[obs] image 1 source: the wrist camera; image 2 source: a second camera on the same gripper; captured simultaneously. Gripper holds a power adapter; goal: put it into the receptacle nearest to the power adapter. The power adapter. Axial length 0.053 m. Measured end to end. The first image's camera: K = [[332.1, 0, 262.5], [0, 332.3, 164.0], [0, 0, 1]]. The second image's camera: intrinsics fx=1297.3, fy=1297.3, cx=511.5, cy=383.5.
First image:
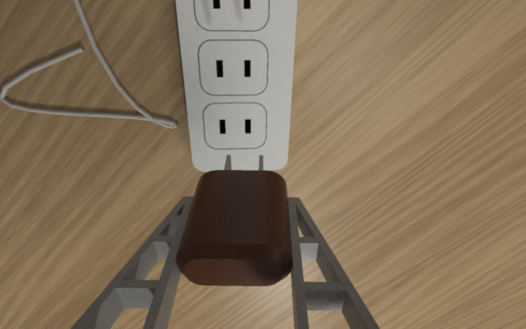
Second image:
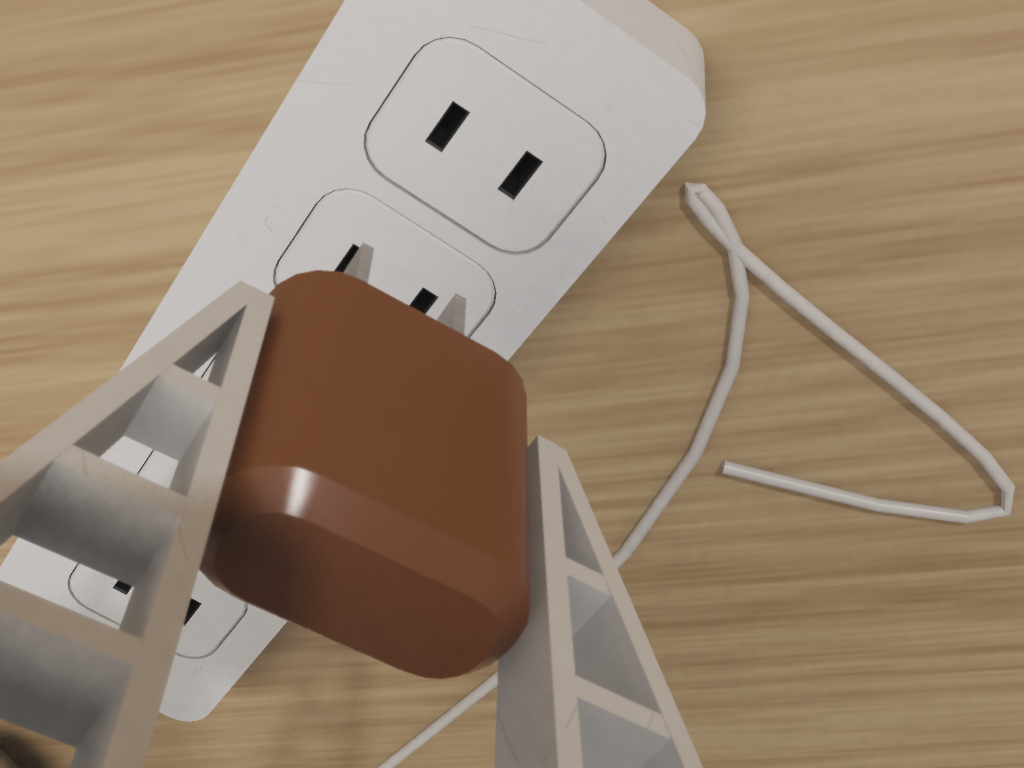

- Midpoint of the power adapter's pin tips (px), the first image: (245, 161)
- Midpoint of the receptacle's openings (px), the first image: (235, 126)
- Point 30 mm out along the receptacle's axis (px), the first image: (235, 155)
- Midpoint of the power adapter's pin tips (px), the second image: (402, 288)
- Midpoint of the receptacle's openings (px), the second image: (483, 151)
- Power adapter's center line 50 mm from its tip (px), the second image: (362, 573)
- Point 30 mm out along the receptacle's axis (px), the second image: (453, 252)
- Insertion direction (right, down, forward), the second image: [0.11, -0.57, 0.81]
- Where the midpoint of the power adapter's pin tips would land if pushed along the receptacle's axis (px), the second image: (451, 148)
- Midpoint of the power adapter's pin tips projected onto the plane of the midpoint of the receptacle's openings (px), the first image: (243, 122)
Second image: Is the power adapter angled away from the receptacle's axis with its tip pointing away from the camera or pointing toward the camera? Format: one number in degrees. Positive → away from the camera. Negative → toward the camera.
2.6
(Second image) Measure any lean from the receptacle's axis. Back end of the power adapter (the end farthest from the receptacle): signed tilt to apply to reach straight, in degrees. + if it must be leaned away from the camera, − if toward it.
2.6°
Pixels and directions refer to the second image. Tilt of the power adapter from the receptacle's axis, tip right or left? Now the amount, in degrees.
Left, 5.9°
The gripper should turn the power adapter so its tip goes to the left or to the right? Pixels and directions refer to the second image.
So the tip goes to the right.
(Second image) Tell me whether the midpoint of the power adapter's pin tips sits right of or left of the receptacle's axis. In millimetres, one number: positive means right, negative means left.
-5
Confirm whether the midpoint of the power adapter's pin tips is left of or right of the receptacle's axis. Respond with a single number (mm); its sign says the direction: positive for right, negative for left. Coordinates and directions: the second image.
-5
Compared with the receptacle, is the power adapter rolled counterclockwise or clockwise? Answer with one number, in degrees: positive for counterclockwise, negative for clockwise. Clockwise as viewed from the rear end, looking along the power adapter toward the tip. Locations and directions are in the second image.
1.1
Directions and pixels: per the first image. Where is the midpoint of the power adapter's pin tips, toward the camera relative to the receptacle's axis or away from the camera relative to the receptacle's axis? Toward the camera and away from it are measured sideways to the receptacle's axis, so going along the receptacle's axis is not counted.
Toward
